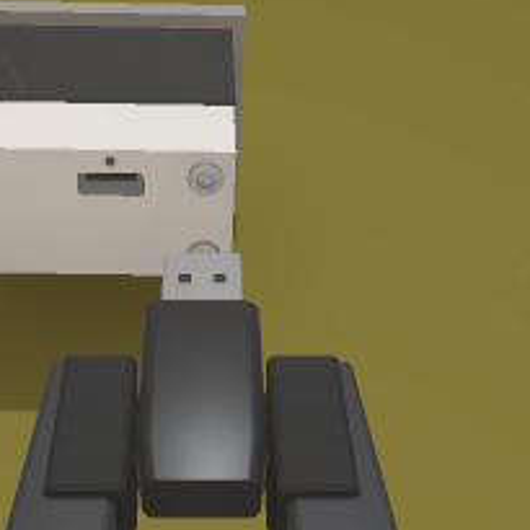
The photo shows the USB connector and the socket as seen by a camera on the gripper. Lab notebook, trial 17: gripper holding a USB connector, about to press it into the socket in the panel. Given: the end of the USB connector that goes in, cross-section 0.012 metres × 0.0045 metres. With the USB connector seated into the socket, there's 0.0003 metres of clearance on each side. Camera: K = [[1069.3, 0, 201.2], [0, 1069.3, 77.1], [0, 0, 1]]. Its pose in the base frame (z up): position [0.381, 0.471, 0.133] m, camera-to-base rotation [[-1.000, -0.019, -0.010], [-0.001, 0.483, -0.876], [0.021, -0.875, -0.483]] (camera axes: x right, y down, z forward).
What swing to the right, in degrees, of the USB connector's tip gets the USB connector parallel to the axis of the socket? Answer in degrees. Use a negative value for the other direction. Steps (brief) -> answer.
Tip at [202, 263]
30 mm back along its center line: [201, 418]
If it were straight, that would be at [202, 407]
The difference has a component of 0.7 px to the right
At about 7.53 px/mm, that's 0.7 / 7.53 = 0.1 mm
Its back end leans asin(0.1 / 30) = 0° that way
Answer: 0
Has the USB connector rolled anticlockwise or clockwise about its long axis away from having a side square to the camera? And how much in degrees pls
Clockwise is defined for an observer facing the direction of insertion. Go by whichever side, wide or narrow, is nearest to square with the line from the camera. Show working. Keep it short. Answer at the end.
Across its tip, its midline runs from [163, 263] to [240, 263]
Square to the camera, that would run from [163, 263] to [240, 263]
So it's rolled about 0°
Answer: 0°
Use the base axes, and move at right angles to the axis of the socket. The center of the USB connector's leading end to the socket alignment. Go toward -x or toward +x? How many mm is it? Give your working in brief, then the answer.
Move to the right ≈ -16.6 mm, along [-1.00, 0.00, -0.06]
Move further from the camera ≈ 11.0 mm, along [0.06, 0.00, -1.00]
x: -16.6 × -1.0 + 11.0 × 0.06 = 17.3 mm
Answer: 17.3 mm +x
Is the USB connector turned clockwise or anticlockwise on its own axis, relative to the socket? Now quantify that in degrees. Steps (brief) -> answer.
Across its tip, its midline runs from [163, 263] to [240, 263]
Matched to the socket, that would run from [163, 262] to [240, 264]
So it's rolled about 1° anticlockwise
Answer: 1° anticlockwise
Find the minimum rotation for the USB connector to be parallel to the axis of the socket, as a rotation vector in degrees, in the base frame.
[4, 0, 0]
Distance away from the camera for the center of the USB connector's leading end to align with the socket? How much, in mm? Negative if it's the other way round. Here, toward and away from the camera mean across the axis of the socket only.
11.0
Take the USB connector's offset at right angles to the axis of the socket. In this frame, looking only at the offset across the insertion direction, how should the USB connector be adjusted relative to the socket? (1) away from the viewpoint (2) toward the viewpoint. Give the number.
1
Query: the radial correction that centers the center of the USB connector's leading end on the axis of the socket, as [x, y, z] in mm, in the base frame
[17.2, 0.0, -10.0]
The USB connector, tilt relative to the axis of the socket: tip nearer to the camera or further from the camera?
nearer
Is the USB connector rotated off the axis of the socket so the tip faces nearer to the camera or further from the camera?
nearer
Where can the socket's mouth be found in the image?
[110, 184]
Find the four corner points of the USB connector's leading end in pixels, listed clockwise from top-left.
[163, 252], [240, 252], [240, 274], [164, 274]
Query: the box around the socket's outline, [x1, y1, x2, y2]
[77, 172, 144, 196]
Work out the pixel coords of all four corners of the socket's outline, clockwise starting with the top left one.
[77, 172], [144, 173], [144, 196], [78, 195]
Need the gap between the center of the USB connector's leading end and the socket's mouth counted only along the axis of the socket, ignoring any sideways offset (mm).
35.7
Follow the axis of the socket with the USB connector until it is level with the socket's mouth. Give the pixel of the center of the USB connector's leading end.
[202, 141]
